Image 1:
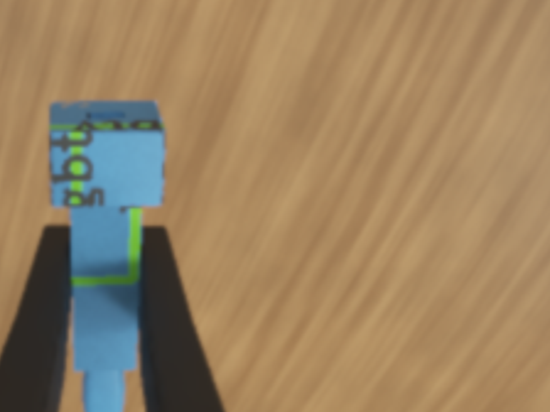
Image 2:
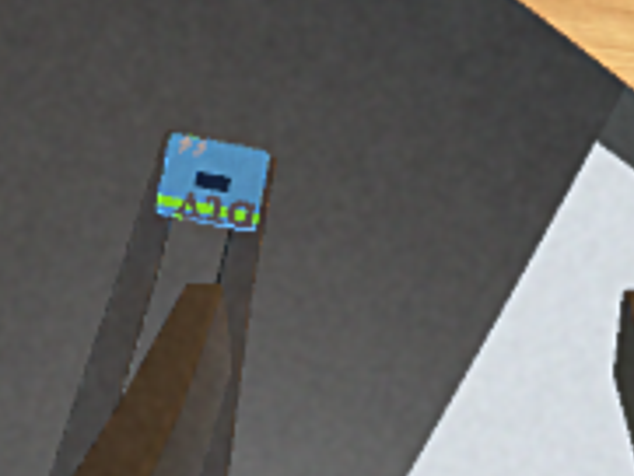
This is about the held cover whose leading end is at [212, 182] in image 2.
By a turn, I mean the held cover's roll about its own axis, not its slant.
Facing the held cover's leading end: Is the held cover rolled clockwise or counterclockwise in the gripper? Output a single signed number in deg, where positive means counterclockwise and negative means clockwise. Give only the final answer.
3
